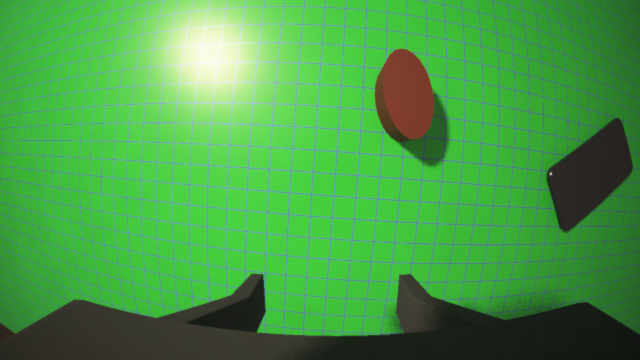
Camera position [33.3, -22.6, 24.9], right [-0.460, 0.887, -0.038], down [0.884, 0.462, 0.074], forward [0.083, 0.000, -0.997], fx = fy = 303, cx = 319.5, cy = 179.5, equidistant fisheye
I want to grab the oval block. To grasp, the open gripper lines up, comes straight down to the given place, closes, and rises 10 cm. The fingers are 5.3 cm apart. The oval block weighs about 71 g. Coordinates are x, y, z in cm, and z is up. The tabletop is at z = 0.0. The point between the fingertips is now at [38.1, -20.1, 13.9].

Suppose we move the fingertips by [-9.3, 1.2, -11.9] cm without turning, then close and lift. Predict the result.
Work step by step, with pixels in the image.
Open fingertips: [366, 126] and [433, 128]
Their height above the table: 2.0 cm
Way in: clear.
The fingers overlap it by 2.1 cm from their tips.
Width at the pads: 3.1 cm
Once gripped, the pads press on it about 20° from head-on.
Weight: about 71 g
Center of mass: [402, 97], 2.4 cm horizontally from the middle of where it's gripped
The pads can hold that.
Answer: It's held firmly, and lifts cleanly.

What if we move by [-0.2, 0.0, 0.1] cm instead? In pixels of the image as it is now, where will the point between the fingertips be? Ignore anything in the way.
[333, 292]

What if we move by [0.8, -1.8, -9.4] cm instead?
[303, 233]
